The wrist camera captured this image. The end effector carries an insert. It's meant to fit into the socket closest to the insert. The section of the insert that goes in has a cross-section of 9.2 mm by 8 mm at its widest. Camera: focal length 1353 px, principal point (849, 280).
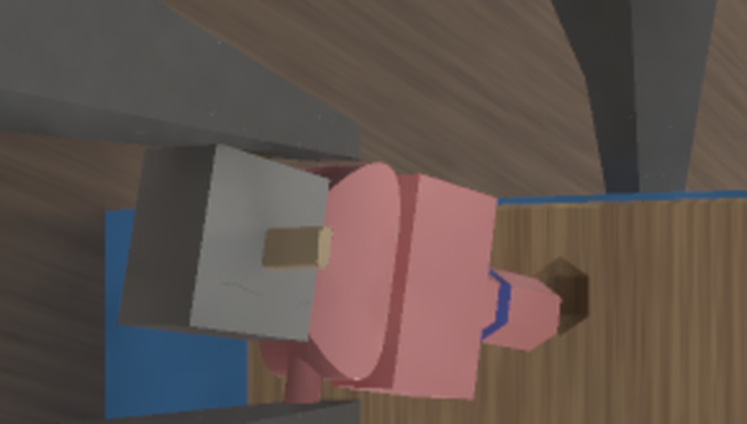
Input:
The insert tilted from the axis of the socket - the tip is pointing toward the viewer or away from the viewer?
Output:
Toward
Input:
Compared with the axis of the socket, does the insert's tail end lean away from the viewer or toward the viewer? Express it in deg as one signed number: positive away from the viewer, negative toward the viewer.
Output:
+3.1
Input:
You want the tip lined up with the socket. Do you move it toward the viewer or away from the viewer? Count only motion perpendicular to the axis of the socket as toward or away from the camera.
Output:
Away
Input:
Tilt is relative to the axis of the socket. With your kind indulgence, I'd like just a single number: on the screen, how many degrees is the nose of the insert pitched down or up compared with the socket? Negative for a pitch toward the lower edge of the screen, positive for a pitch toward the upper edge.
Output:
-9.9°
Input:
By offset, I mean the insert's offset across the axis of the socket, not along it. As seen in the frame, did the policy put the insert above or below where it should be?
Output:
Below
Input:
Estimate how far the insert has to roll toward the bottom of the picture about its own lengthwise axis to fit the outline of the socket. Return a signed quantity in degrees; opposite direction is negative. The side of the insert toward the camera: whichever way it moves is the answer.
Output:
+0.1
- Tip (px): (535, 315)
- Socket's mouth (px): (560, 296)
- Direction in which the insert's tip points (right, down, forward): [0.47, 0.17, 0.87]
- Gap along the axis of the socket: 0.8 cm
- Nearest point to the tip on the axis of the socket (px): (522, 296)
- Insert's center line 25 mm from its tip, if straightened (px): (393, 320)
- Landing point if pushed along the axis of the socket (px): (573, 314)
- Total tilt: 10.3°
